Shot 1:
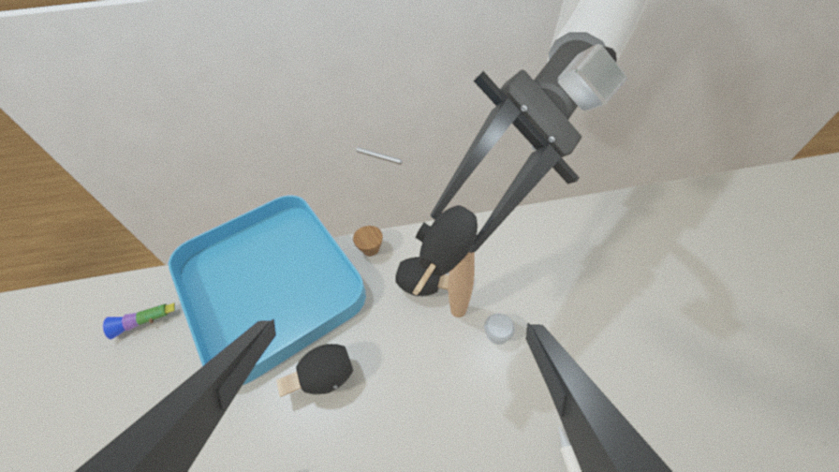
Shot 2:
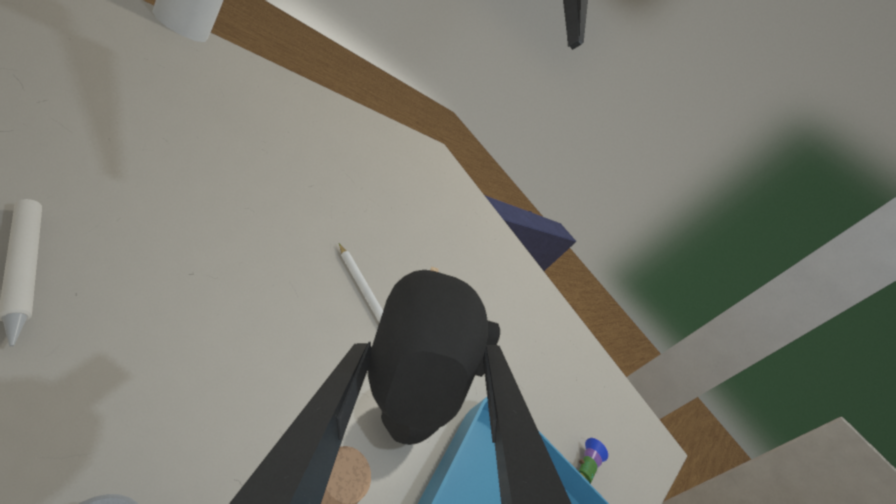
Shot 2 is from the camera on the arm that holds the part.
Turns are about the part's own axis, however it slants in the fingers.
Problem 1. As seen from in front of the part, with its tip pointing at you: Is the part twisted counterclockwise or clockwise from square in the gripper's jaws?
counterclockwise
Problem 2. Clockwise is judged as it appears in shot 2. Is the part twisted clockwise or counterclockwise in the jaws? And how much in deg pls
18 deg clockwise
